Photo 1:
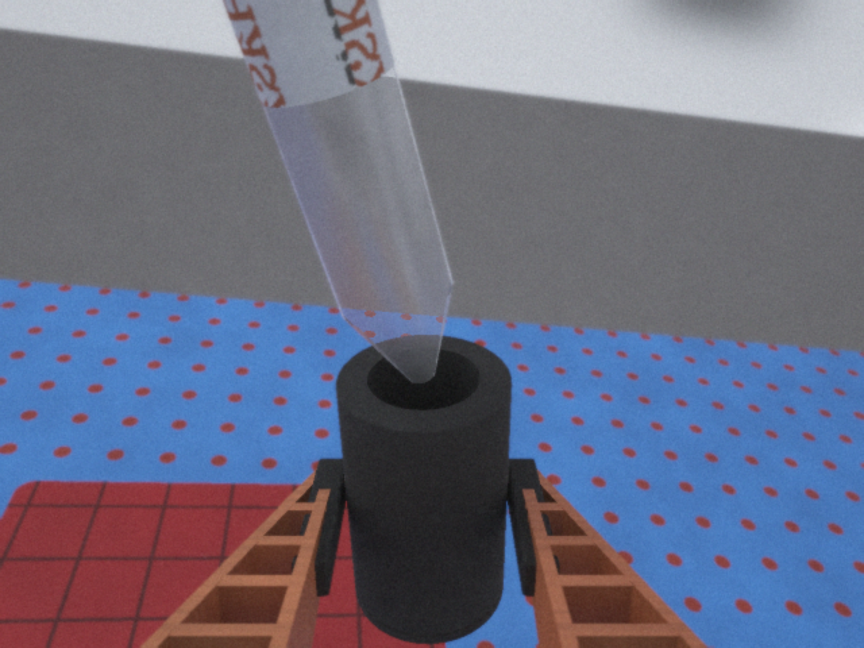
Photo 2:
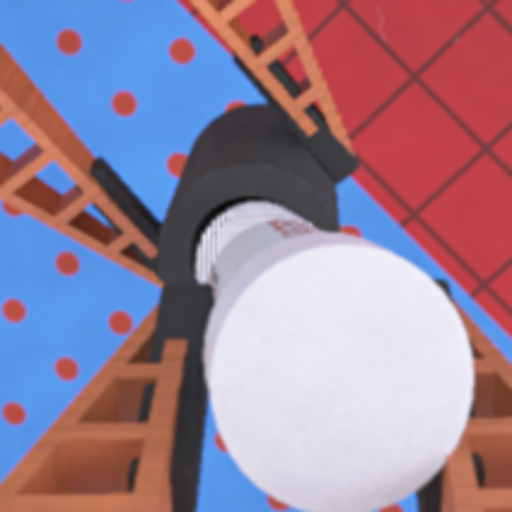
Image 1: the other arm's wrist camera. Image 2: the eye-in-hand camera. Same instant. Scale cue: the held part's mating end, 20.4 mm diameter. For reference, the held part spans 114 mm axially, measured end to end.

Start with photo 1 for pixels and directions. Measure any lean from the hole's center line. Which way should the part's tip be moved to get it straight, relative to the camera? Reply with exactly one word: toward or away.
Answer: toward
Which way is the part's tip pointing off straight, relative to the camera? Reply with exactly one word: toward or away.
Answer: away
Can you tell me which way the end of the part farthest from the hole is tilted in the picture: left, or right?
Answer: Left
